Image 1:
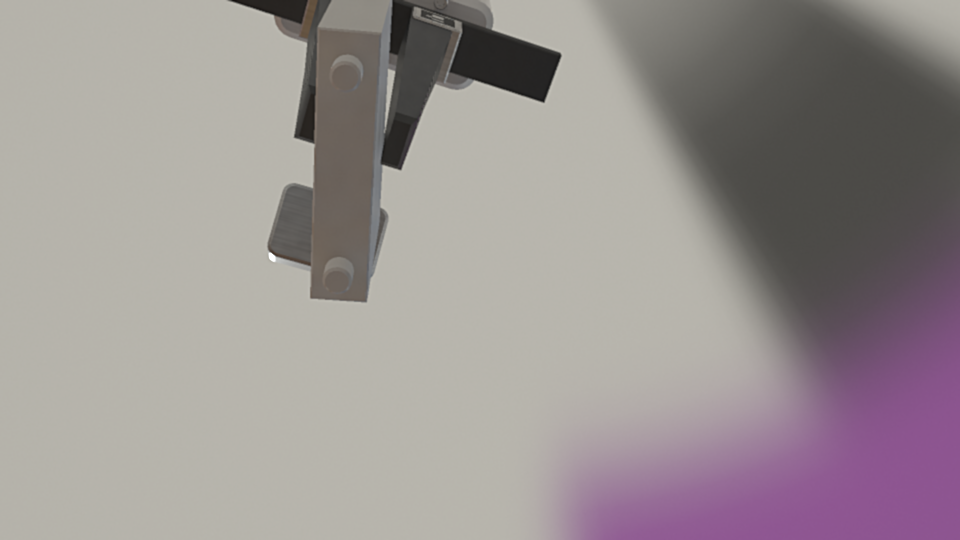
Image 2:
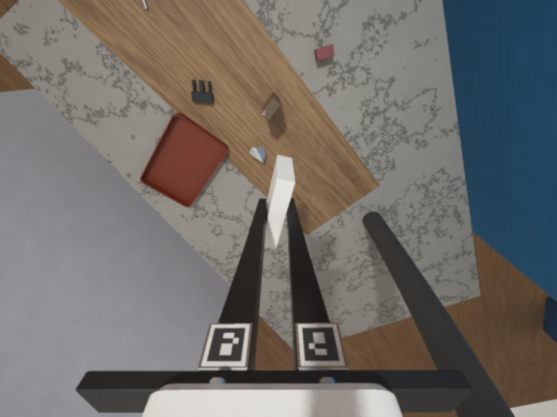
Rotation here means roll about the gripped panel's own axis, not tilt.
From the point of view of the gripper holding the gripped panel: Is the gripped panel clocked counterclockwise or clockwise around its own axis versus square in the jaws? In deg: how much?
clockwise, 13°
